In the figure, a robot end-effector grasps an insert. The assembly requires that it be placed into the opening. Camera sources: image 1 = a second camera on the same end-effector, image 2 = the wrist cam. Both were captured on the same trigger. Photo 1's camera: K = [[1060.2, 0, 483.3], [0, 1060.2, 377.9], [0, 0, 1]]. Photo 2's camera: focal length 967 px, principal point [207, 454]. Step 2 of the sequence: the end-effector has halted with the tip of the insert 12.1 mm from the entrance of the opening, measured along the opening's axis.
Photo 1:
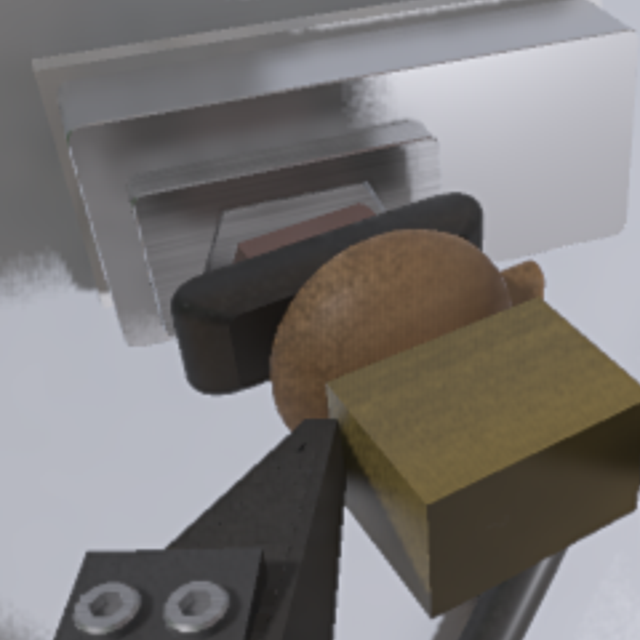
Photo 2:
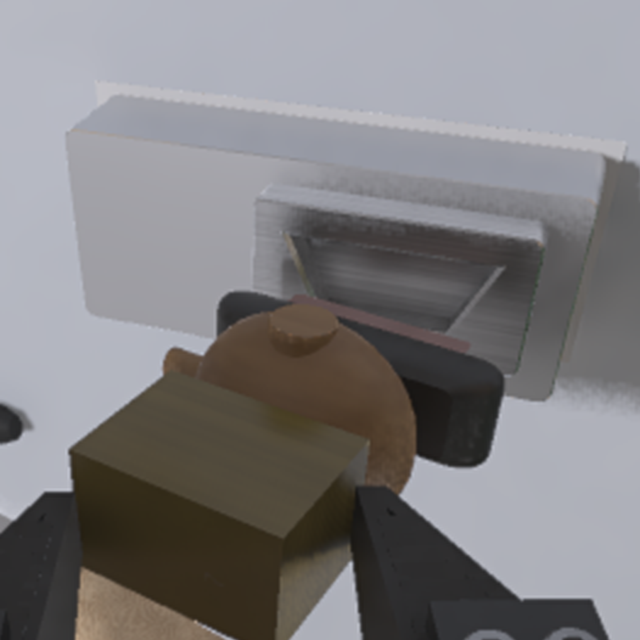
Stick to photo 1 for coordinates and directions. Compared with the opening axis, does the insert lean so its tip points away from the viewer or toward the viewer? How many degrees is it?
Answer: Toward, 7 degrees

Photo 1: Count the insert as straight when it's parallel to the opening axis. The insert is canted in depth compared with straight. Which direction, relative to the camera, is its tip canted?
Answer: Toward the camera

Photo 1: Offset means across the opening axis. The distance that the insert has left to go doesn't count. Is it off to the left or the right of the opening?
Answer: left

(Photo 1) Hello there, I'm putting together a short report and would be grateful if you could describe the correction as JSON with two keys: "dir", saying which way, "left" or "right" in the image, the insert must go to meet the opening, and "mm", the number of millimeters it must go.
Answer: {"dir": "right", "mm": 0.8}

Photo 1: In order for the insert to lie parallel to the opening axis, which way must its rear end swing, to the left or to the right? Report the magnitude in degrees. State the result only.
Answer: Left, 10 degrees

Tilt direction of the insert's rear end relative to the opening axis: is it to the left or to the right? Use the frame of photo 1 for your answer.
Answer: Right

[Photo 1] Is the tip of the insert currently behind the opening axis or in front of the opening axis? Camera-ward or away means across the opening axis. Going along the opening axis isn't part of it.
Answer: In front

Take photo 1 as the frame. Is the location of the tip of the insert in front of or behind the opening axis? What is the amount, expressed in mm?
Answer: In front, 4.9 mm

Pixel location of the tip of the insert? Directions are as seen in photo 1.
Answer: [303, 252]

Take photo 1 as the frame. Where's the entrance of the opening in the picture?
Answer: [302, 238]

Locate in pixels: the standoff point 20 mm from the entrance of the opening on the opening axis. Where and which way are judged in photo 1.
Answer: [333, 296]

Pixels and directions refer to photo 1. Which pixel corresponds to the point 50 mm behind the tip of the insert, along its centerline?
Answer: [471, 431]

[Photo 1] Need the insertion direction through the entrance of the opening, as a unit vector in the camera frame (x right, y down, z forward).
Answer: [-0.38, -0.56, 0.74]

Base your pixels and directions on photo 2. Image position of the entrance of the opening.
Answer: [385, 289]

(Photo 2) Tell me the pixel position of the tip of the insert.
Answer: [379, 345]

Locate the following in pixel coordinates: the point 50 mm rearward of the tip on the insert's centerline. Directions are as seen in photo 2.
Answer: [234, 490]

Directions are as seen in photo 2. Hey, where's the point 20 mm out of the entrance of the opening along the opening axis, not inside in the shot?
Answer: [358, 345]

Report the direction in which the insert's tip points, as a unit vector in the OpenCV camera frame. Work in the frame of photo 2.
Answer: [0.54, -0.50, 0.68]

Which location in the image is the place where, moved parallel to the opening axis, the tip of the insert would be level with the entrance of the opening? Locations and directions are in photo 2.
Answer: [394, 311]

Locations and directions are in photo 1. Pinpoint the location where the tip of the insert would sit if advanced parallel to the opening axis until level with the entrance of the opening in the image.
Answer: [286, 218]
